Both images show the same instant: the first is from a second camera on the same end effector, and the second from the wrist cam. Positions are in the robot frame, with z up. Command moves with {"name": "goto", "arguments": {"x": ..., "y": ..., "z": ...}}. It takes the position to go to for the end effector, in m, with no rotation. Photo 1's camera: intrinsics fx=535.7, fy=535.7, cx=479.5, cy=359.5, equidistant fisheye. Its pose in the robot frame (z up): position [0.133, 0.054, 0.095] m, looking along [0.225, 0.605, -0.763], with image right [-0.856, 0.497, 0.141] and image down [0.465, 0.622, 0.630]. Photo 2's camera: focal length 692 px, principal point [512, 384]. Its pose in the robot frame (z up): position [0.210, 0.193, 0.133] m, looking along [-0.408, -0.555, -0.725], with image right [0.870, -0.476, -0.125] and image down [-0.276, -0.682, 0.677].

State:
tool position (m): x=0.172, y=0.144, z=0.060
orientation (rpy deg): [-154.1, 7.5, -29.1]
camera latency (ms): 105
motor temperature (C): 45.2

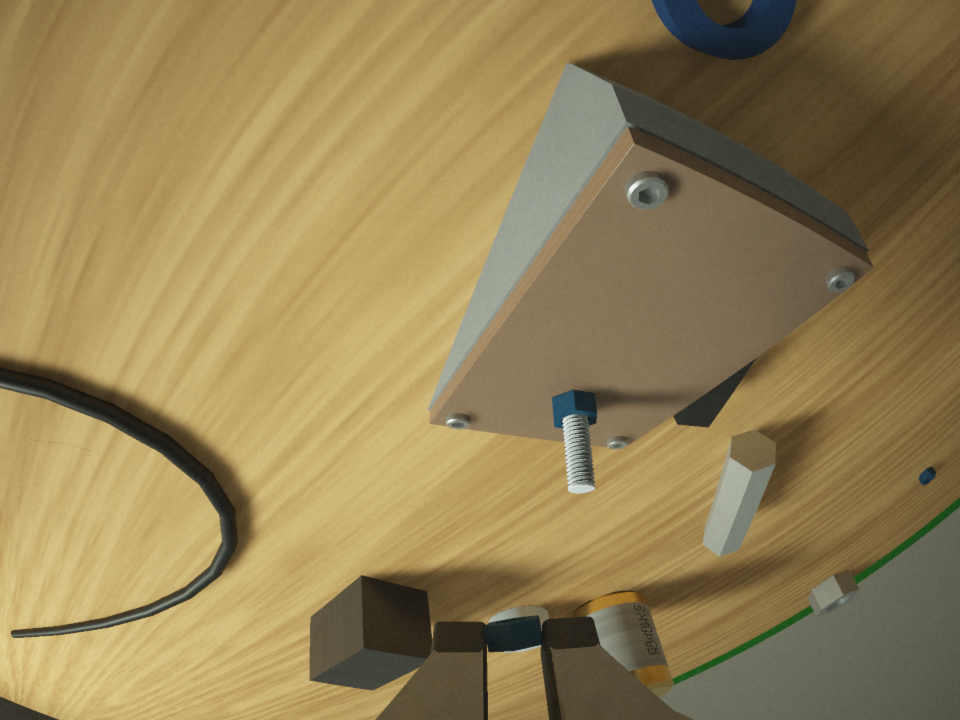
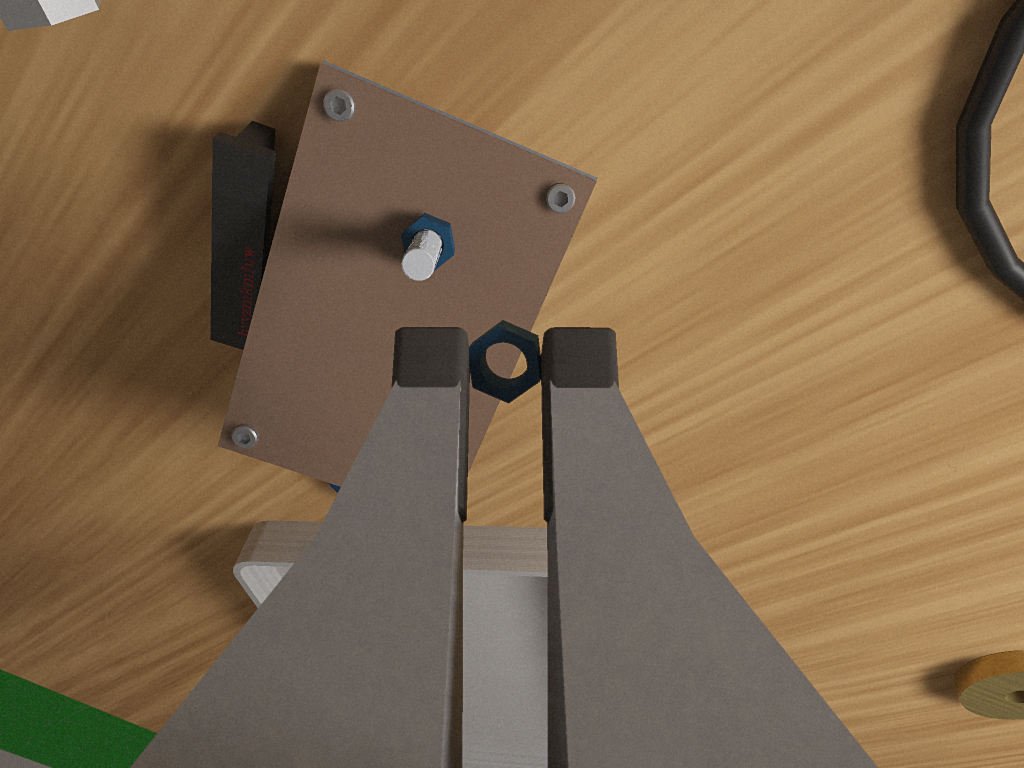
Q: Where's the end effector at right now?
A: x=0.172, y=0.144, z=0.060
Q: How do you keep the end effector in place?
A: {"name": "goto", "arguments": {"x": 0.172, "y": 0.144, "z": 0.060}}
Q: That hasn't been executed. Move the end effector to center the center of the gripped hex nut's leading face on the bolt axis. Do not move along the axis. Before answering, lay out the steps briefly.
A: Now at x=0.172, y=0.144, z=0.060
Move by x=-0.011, y=0.013, z=0.000
x: 0.172 - 0.011 = 0.161
y: 0.144 + 0.013 = 0.157
z: 0.060 + 0.000 = 0.060
Answer: {"name": "goto", "arguments": {"x": 0.161, "y": 0.157, "z": 0.060}}
